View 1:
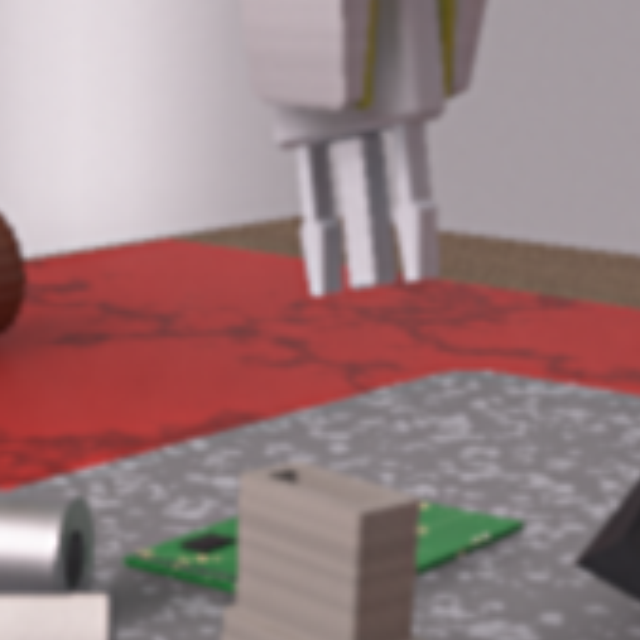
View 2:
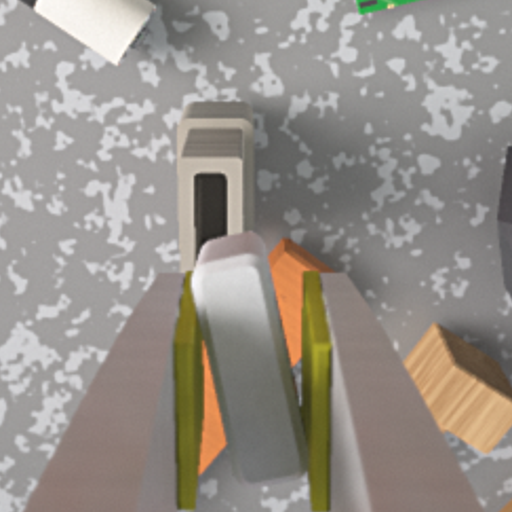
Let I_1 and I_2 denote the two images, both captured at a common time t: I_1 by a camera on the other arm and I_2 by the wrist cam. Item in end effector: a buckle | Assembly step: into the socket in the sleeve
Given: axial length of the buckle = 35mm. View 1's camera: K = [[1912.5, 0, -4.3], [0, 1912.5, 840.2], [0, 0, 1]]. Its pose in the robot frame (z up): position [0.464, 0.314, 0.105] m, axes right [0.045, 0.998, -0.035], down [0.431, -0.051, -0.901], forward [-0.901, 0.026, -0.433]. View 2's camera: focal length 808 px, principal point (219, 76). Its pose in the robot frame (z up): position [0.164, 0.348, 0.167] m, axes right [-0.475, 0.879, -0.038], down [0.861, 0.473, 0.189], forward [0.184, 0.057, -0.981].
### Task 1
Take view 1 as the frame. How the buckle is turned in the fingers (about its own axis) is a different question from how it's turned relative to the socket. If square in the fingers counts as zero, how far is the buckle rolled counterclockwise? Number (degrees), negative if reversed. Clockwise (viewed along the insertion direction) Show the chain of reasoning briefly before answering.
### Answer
Across its tip, its midline runs from (322, 294) to (429, 277)
Square in the fingers, that would run from (331, 293) to (419, 279)
So it's rolled about 12° counterclockwise
Final answer: 12
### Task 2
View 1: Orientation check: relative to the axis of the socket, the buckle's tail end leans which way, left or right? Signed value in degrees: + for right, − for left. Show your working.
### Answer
Tip at (374, 286)
20 mm back along its center line: (358, 125)
If it were straight, that would be at (382, 123)
The difference has a component of 23.5 px left
At about 8.0 px/mm, that's 23.5 / 8.0 = 2.9 mm
Its tail end leans asin(2.9 / 20) = 8° that way, so its tip points right
Final answer: -8
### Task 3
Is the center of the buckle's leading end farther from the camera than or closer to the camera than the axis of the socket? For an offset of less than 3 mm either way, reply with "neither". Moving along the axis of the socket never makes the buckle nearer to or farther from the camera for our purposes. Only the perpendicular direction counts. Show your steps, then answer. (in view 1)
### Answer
View 1: tip at (374, 286), socket at (327, 486)
View 2: tip at (250, 292), socket at (210, 227)
Let g be the gap along the axis, d the offset away from view 1's camera, and s the offset to the right in view 1
s ≈ 4.9 mm
In view 1 it looks 25.7 mm out along the axis: 0.96 g + 0.26 d = 25.7
In view 2 it looks 8.3 mm out along the axis: 0.37 g - 0.77 d + 0.52 s = 8.3
Solving: g = 25.5 mm, d = 4.8 mm
Final answer: farther
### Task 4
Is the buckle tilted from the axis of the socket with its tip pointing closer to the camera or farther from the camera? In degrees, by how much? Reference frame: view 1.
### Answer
10° closer
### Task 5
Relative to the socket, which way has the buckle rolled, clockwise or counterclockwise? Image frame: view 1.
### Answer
counterclockwise
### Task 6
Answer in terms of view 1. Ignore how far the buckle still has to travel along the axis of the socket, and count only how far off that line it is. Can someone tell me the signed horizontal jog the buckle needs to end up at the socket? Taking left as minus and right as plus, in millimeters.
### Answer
-4.9 mm
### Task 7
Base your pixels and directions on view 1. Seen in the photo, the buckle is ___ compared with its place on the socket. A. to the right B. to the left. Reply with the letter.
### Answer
A
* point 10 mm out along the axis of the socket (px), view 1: (330, 411)
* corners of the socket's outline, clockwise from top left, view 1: (264, 474), (297, 467), (394, 497), (360, 505)
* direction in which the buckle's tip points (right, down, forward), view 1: [0.15, 0.96, 0.25]
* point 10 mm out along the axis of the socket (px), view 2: (208, 250)
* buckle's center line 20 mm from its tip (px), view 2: (250, 332)
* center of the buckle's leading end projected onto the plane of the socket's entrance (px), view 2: (250, 226)
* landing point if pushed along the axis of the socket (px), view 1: (364, 477)
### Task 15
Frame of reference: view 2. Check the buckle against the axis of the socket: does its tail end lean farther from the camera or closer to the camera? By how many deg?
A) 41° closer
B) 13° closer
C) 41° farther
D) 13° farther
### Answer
B
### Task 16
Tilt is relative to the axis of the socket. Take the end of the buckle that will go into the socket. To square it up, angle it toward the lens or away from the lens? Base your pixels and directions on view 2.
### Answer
Toward the lens
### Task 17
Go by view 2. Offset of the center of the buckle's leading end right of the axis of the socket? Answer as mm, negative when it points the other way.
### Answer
6.8
